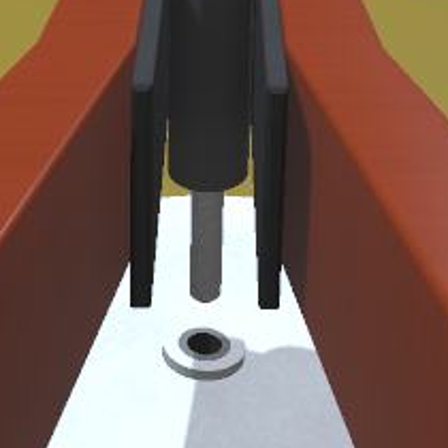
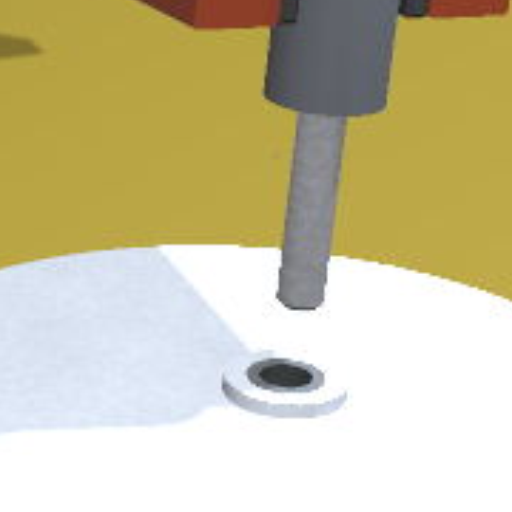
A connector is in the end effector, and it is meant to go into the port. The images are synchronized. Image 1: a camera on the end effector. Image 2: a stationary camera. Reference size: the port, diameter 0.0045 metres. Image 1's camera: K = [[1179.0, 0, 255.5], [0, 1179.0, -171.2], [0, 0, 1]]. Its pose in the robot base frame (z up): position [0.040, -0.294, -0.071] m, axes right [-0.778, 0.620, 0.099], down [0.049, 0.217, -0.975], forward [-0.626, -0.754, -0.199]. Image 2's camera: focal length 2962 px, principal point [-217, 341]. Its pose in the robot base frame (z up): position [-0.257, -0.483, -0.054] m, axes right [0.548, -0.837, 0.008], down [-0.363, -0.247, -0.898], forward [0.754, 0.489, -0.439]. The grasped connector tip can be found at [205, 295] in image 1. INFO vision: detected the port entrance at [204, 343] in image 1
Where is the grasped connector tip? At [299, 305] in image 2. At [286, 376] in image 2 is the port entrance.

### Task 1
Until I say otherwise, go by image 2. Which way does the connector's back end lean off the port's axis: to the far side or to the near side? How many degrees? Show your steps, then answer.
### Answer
Bottom at [299, 305]
20 mm back along its center line: [327, 75]
If it were straight, that would be at [320, 81]
The difference has a component of 8.0 px to the far side
At about 4.36 px/mm, that's 8.0 / 4.36 = 1.8 mm
Its back end leans asin(1.8 / 20) = 5° that way, so its bottom points to the near side
=> 5° to the far side

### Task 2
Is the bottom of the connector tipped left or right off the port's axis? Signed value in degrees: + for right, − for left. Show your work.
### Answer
Bottom at [299, 305]
20 mm back along its center line: [327, 75]
If it were straight, that would be at [320, 81]
The difference has a component of 6.4 px right
At about 12.55 px/mm, that's 6.4 / 12.55 = 0.5 mm
Its back end leans asin(0.5 / 20) = 1° that way, so its bottom points left
=> -1

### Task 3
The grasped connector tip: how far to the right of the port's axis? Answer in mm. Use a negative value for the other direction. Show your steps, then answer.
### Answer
Bottom at [299, 305], port at [286, 376]
Gap along the axis ≈ 6.6 mm
Pushed straight in, it lands at [292, 376]
Its miss has a component of 6.6 px right
Scale that way ≈ 11.99 px/mm
Offset = 6.6 / 11.99 = 0.6 mm
=> 0.6

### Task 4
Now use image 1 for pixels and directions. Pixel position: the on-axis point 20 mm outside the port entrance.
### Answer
[218, 200]

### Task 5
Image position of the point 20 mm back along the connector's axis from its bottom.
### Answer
[208, 155]

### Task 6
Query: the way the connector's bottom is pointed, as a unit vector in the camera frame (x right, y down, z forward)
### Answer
[-0.03, 0.96, 0.27]

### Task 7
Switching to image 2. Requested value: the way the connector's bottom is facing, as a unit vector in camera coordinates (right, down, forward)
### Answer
[-0.05, 0.93, 0.36]

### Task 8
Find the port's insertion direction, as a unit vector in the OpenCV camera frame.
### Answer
[-0.01, 0.90, 0.44]

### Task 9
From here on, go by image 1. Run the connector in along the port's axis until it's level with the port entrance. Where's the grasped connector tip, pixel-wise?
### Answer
[200, 342]
